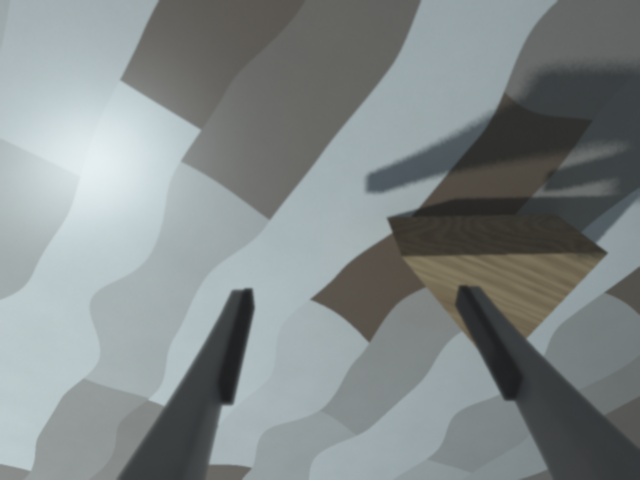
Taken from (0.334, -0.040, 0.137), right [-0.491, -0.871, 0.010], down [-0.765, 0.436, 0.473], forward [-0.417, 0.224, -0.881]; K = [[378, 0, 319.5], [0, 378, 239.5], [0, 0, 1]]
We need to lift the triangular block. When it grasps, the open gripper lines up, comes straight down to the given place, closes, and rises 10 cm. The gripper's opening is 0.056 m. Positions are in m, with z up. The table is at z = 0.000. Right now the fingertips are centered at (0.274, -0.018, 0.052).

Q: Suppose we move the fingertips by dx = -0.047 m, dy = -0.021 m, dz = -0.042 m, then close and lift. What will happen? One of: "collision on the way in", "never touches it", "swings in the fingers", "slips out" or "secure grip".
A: collision on the way in
